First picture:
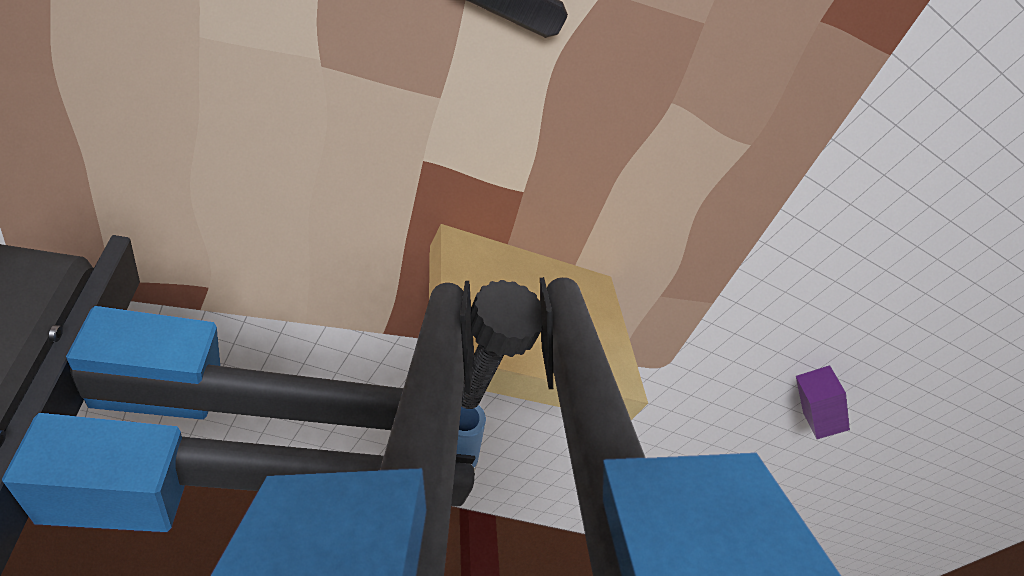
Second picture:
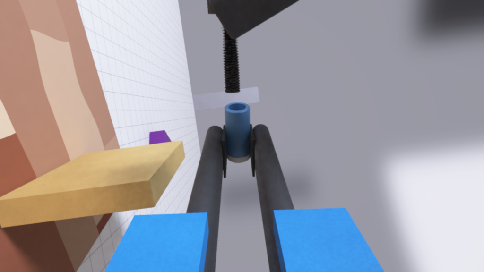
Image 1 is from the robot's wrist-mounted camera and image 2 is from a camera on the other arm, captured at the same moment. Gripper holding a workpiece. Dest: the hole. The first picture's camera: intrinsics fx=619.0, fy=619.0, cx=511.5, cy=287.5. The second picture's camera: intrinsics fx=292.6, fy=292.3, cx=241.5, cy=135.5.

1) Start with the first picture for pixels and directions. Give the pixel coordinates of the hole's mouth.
(464, 417)

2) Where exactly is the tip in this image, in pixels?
(467, 398)

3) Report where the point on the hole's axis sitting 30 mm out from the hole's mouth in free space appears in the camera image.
(472, 364)

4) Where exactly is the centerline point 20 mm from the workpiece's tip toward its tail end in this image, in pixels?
(485, 361)

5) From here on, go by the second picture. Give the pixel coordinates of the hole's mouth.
(237, 107)

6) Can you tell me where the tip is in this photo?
(232, 91)

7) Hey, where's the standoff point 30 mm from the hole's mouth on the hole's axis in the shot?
(235, 48)

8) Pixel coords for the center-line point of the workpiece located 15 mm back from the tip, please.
(231, 61)

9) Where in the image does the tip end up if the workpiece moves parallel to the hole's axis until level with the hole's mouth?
(233, 106)

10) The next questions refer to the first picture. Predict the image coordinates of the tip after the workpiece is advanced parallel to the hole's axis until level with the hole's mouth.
(465, 412)

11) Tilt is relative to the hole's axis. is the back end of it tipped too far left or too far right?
right

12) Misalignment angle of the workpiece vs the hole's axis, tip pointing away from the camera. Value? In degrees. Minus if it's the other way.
-2

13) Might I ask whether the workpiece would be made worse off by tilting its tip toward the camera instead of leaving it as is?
Yes

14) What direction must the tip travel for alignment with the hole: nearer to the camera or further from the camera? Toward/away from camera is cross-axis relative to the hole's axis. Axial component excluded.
nearer

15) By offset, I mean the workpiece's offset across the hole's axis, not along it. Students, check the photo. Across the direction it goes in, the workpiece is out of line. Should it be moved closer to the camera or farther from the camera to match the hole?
Closer
